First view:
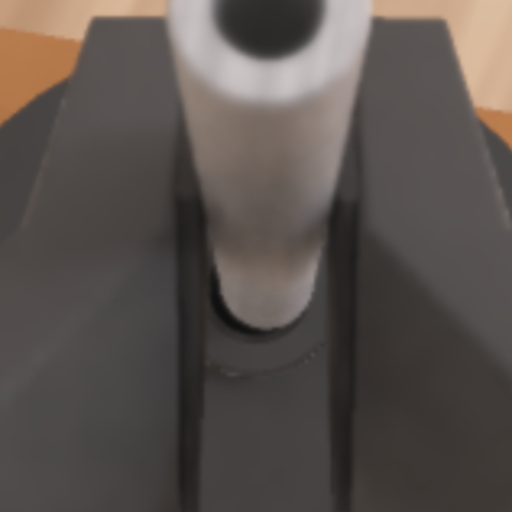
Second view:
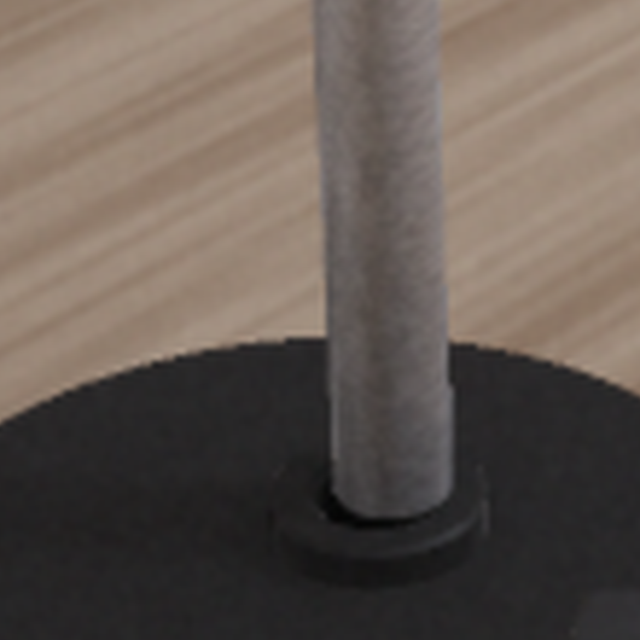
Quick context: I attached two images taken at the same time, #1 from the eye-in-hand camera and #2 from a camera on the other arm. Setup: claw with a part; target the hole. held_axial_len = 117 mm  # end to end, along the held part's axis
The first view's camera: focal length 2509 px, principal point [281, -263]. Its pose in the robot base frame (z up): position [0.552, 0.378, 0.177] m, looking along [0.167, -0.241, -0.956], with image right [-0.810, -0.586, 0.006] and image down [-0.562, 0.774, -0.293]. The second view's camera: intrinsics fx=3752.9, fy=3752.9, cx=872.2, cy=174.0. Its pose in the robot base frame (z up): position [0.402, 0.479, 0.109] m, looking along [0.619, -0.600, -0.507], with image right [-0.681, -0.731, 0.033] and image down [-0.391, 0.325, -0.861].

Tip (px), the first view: [266, 281]
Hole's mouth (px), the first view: [255, 286]
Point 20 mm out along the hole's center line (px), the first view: [254, 263]
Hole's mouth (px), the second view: [377, 487]
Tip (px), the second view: [393, 484]
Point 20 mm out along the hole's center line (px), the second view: [366, 219]
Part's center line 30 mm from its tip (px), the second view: [377, 72]
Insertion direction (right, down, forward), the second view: [-0.03, 0.86, 0.51]
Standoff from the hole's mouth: 0.1 mm
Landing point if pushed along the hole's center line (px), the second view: [393, 486]
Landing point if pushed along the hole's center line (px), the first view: [266, 281]

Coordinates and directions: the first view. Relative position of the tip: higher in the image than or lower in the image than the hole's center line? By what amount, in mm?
Higher, 0.4 mm
